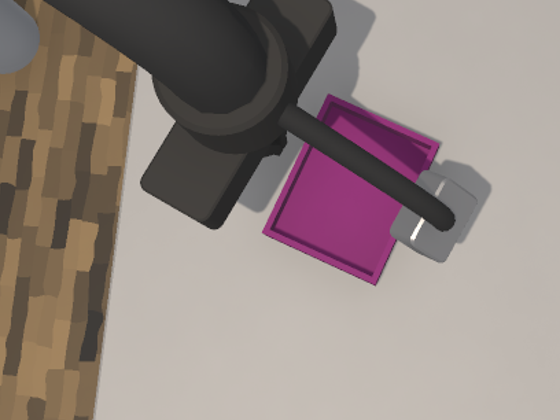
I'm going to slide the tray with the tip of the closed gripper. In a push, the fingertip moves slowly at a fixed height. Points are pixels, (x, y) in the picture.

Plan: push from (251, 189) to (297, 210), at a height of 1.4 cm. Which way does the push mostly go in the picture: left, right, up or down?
right

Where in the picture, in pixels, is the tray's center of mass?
(352, 190)

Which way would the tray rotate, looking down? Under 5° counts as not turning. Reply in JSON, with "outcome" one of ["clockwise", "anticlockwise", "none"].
{"outcome": "anticlockwise"}
